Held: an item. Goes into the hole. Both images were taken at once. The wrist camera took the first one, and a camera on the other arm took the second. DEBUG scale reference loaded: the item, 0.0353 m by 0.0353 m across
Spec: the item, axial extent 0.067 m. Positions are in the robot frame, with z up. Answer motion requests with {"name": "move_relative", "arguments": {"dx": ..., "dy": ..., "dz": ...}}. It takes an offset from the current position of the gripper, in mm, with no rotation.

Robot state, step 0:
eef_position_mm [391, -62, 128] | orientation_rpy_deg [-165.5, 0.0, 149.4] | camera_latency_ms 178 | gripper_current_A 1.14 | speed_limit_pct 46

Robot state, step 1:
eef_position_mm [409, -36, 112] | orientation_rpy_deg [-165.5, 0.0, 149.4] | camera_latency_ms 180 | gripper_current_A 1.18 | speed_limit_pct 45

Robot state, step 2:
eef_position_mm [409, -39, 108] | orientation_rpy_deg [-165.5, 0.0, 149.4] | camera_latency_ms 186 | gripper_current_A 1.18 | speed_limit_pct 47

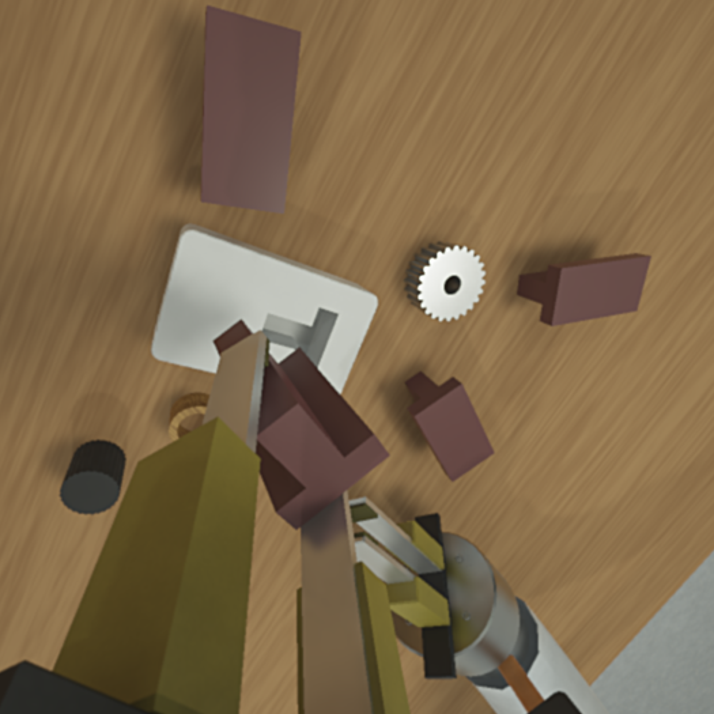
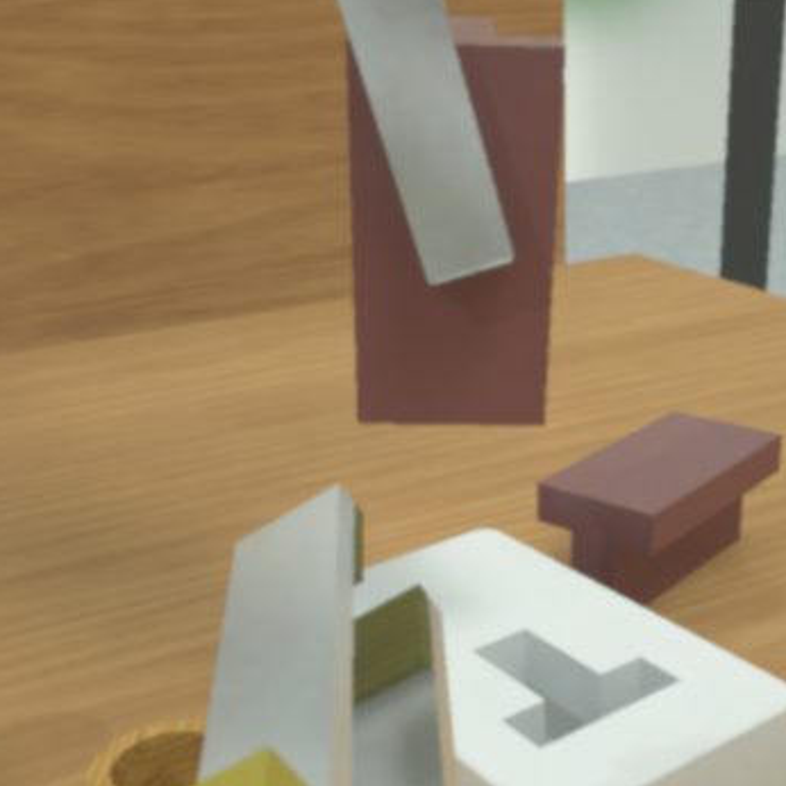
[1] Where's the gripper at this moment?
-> [409, -39, 108]
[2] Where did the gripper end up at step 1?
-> [409, -36, 112]
